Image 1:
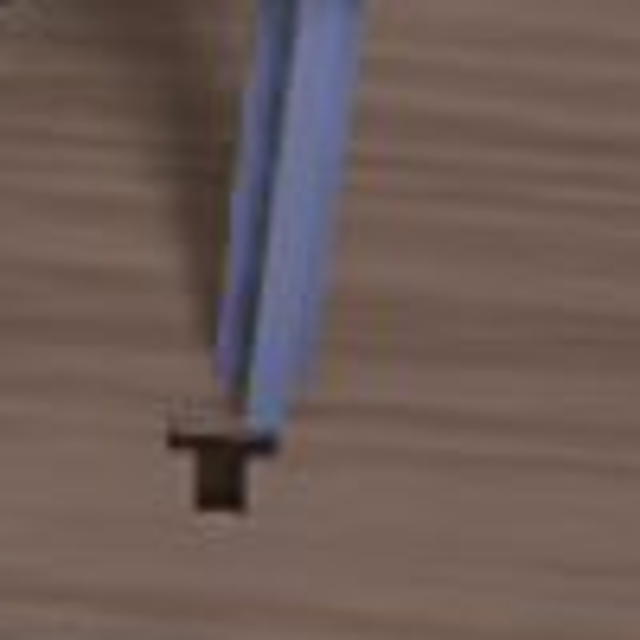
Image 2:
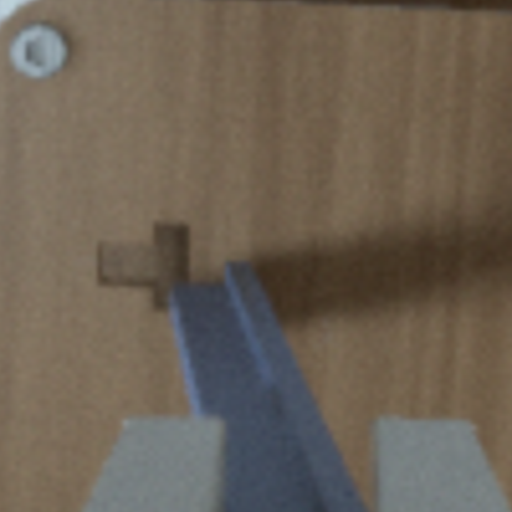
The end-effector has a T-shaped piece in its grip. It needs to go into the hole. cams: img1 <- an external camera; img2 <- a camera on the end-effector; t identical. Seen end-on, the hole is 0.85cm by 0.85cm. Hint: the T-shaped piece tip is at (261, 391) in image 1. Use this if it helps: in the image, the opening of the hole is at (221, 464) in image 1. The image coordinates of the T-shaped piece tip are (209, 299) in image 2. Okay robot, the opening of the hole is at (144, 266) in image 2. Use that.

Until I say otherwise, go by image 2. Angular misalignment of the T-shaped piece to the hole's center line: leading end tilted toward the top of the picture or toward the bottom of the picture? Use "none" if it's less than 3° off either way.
none

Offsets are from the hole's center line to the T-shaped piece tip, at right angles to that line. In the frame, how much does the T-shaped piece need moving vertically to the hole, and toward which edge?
3.1 mm, toward the top edge

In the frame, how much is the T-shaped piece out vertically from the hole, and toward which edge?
3.1 mm, toward the bottom edge

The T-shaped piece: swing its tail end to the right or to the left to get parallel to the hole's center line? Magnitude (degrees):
Left, 7°
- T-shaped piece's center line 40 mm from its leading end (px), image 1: (311, 32)
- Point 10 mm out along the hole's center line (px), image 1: (236, 394)
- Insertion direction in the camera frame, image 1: [-0.01, 0.48, 0.88]
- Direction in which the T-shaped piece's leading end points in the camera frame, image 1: [0.01, 0.59, 0.81]
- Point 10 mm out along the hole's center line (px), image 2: (134, 292)
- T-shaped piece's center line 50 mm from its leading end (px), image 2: (268, 476)
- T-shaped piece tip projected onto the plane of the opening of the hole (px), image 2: (210, 297)
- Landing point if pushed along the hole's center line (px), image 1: (260, 396)
